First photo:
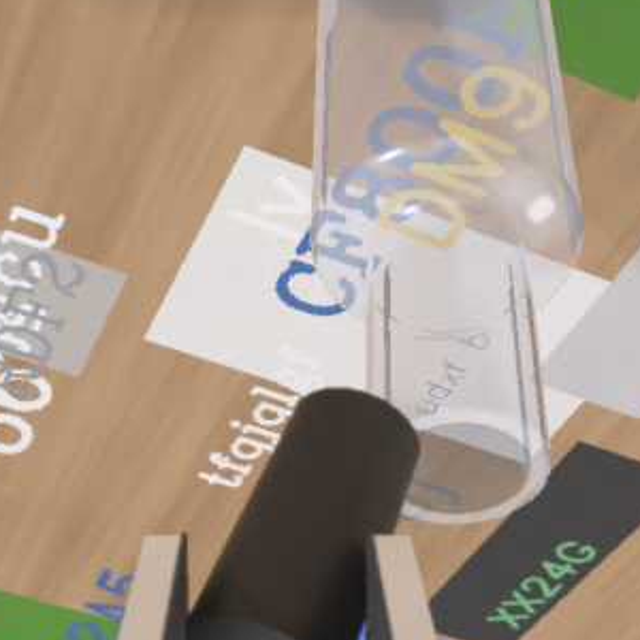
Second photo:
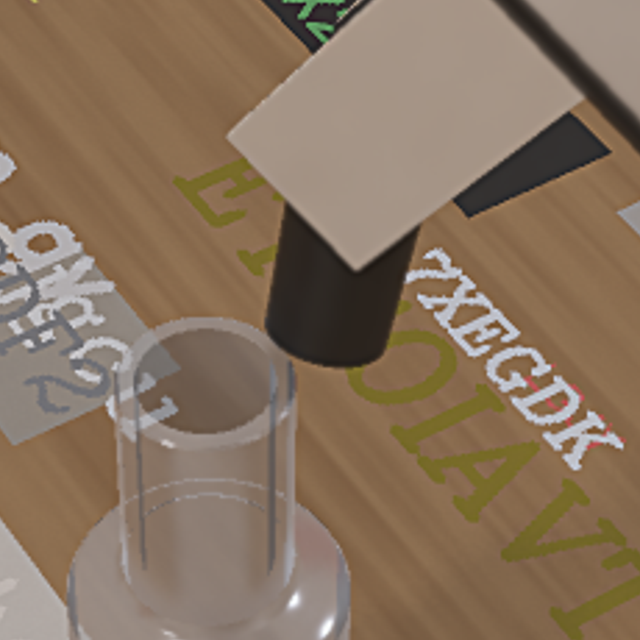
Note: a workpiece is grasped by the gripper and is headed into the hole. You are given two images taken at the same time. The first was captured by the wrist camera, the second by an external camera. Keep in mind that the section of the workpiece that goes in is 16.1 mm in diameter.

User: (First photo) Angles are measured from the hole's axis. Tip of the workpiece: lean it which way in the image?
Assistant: Left

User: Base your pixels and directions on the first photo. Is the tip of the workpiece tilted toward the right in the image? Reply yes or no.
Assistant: yes

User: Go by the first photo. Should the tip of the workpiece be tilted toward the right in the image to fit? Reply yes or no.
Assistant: no

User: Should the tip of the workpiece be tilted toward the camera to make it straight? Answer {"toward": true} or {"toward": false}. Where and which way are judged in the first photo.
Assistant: {"toward": true}

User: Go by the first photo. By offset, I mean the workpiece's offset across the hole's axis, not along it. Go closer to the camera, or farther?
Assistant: Farther.

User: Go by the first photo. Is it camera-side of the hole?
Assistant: Yes.

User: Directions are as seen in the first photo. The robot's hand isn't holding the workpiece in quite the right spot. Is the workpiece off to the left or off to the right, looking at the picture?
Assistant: It's off to the left.

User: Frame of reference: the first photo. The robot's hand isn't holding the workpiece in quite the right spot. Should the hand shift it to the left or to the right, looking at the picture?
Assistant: It should shift it to the right.

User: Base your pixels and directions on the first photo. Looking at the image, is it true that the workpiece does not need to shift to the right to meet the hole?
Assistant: No
